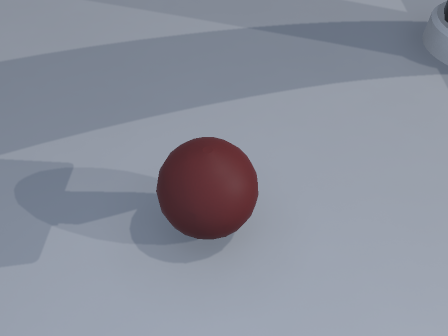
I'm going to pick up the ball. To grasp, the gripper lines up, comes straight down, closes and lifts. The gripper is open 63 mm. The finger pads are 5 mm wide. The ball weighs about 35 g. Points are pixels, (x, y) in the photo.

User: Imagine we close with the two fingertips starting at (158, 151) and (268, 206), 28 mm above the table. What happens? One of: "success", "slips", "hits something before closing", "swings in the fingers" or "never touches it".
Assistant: success
